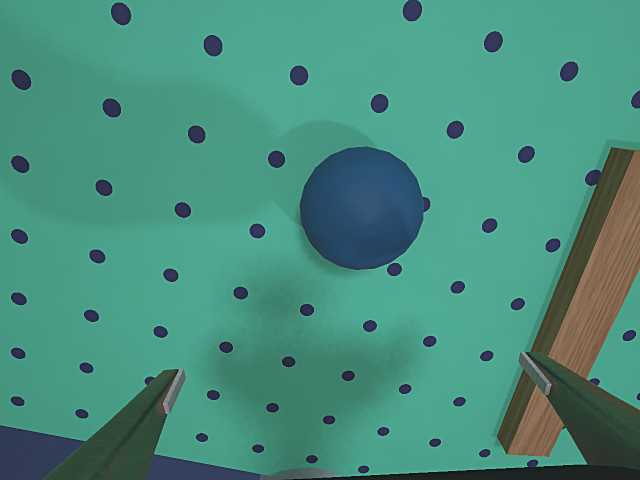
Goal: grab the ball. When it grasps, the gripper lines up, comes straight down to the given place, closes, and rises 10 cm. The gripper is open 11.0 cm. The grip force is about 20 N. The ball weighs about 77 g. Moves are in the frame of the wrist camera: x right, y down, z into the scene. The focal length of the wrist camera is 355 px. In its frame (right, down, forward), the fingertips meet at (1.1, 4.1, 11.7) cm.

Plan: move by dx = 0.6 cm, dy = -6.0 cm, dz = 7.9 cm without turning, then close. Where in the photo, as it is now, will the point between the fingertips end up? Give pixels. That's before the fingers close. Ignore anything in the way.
(351, 206)

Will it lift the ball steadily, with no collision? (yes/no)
yes
